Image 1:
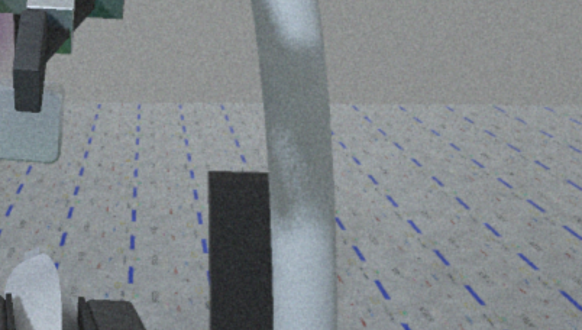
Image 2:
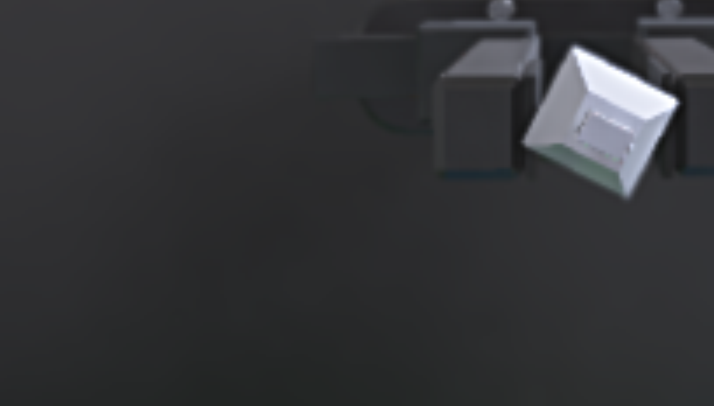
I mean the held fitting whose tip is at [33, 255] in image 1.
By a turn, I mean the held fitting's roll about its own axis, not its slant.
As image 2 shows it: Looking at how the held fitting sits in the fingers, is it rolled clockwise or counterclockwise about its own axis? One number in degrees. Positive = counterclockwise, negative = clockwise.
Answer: -28.1
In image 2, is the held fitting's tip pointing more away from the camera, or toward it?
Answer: Toward
